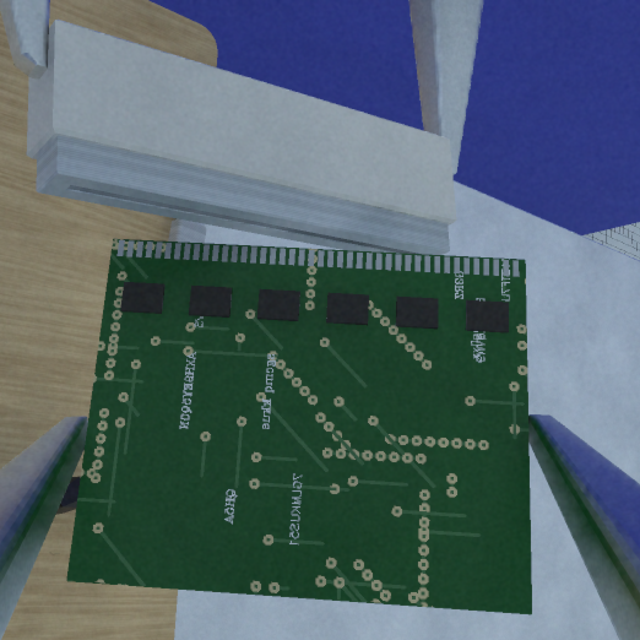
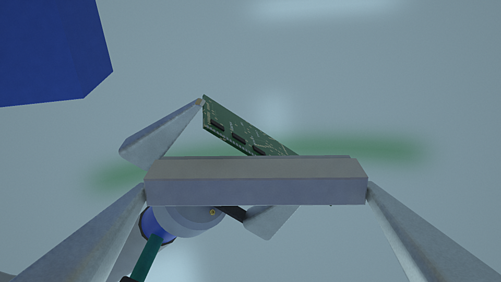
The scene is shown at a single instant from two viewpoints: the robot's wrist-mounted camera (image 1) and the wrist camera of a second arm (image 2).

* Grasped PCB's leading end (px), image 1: [316, 249]
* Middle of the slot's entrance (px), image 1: [268, 226]
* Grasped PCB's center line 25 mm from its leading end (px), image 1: [309, 365]
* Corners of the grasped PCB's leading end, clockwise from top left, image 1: [122, 238], [515, 258], [513, 261], [124, 241]
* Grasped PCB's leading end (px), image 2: [272, 168]
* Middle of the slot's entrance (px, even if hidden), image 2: [255, 165]
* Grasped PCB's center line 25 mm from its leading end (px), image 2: [264, 151]
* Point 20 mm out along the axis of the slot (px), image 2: [255, 150]
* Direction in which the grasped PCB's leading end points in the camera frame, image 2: [0.12, 0.35, -0.93]
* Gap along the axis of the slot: 5.2 mm
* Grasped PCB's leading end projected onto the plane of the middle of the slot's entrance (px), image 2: [272, 173]
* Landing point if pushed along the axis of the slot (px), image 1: [315, 226]
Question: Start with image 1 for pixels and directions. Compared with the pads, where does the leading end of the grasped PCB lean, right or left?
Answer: Right
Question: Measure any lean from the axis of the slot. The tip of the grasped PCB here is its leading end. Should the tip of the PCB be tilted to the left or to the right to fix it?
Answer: The tip should be tilted to the left.
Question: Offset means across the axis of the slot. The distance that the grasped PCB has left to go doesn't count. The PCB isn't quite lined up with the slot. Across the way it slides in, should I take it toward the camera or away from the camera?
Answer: toward
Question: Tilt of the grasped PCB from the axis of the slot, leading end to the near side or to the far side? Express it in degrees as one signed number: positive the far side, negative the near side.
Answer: 5
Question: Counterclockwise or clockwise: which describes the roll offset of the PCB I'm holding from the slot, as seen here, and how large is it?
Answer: Counterclockwise, 36°.
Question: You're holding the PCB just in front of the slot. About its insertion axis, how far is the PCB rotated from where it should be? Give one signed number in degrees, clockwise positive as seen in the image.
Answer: -36°
